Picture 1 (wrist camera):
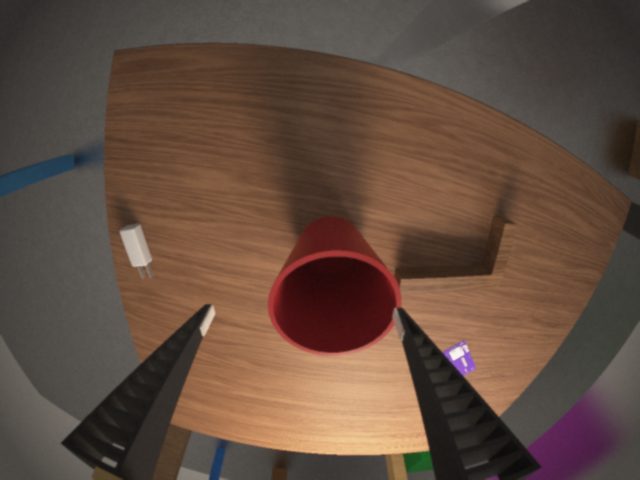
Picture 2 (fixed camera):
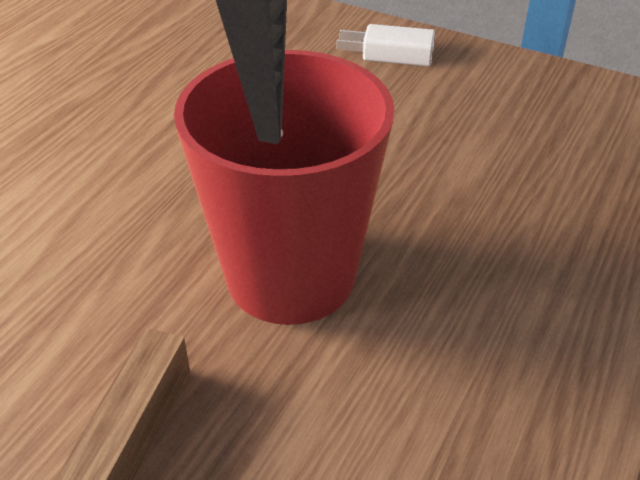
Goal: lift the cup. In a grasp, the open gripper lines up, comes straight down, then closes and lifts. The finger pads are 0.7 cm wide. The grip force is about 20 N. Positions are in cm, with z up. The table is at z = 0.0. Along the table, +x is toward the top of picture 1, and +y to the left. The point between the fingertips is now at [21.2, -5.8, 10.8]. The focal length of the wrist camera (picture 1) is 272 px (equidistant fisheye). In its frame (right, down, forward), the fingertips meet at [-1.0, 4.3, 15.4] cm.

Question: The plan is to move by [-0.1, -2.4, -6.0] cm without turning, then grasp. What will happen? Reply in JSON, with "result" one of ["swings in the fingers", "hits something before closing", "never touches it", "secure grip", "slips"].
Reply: {"result": "secure grip"}
